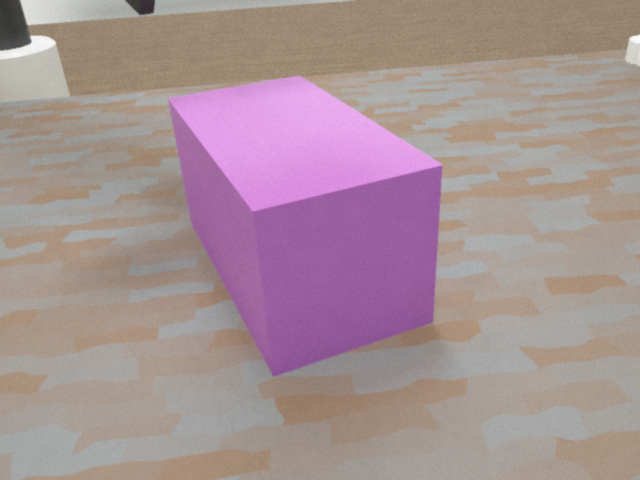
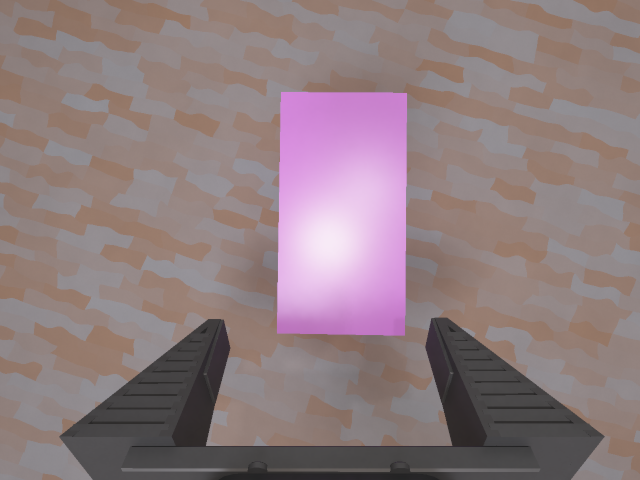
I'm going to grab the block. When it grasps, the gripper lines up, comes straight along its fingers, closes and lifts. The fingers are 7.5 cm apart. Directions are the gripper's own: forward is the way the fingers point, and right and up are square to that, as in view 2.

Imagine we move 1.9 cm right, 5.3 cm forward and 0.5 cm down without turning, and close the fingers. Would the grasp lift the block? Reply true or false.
false

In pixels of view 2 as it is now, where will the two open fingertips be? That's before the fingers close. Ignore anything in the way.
(289, 259) and (439, 258)

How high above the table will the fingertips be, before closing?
5.6 cm

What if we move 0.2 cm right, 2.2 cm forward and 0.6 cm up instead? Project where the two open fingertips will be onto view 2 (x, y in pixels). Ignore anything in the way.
(242, 283) and (423, 282)

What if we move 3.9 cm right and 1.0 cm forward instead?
(330, 313) and (520, 311)

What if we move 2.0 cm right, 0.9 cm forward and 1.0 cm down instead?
(284, 333) and (468, 332)

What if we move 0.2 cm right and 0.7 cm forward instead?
(236, 319) and (428, 318)

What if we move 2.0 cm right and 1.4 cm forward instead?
(284, 307) and (470, 306)

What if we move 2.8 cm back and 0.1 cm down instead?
(207, 404) and (449, 404)

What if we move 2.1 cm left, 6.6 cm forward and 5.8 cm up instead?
(192, 126) and (363, 124)

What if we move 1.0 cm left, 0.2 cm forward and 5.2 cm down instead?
(225, 408) and (389, 408)
